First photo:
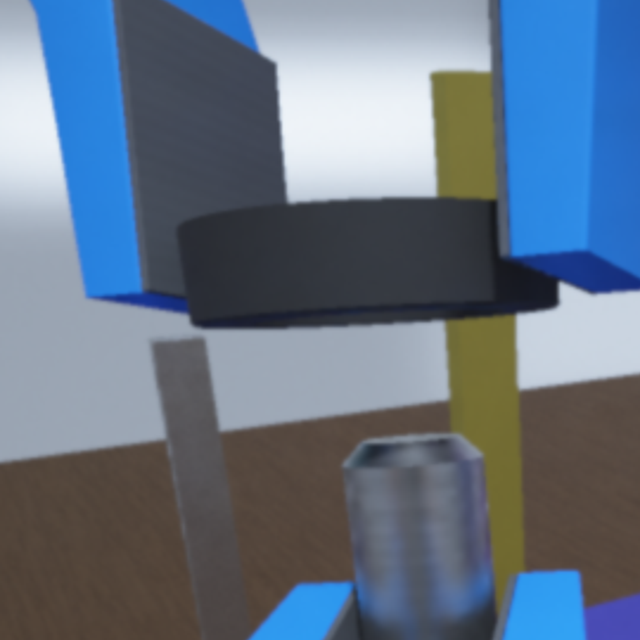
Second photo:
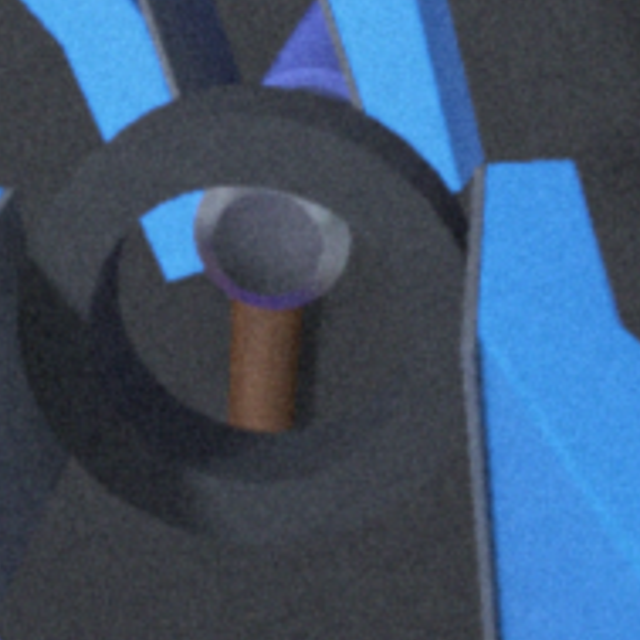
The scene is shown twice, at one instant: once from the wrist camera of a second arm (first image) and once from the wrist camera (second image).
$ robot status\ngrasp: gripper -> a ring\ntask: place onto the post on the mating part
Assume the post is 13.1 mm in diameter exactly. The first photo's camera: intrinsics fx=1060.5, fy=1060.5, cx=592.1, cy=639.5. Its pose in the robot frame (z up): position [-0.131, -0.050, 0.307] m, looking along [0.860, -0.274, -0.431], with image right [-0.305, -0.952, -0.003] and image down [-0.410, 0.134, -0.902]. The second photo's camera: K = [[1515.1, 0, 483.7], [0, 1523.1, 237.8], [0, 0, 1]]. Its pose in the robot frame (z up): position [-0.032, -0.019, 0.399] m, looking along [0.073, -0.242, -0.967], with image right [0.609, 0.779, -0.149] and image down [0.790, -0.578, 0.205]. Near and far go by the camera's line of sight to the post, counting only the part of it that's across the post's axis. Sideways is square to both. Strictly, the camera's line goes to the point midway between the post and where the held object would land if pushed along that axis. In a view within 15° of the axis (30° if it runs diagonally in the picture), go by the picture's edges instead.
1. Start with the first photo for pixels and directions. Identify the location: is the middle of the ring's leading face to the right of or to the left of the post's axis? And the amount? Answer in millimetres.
1.6 mm left
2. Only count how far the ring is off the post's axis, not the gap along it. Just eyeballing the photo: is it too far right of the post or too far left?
It's too far left.
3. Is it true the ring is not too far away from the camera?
No
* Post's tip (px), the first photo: (411, 438)
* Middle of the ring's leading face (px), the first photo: (381, 318)
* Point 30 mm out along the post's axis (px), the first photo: (374, 84)
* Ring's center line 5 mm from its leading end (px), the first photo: (374, 260)
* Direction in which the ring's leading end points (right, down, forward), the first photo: [0.06, 0.96, 0.26]
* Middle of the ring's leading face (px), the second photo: (267, 296)
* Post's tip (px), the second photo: (267, 245)
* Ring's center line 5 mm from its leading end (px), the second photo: (256, 323)
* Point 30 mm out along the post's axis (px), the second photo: (189, 414)
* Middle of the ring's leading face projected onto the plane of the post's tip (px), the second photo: (289, 244)
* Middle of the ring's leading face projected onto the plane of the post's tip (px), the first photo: (394, 438)
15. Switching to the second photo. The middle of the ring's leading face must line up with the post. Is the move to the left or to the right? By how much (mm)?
1.6 mm left
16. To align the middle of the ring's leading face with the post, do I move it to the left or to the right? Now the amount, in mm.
1.6 mm left
